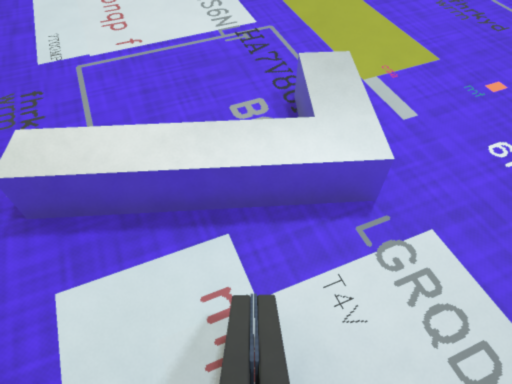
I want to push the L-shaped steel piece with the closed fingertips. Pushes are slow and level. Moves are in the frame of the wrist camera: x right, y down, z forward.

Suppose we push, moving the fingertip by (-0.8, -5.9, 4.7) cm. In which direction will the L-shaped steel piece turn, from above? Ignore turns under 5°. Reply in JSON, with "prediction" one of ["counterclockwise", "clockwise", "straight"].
{"prediction": "straight"}
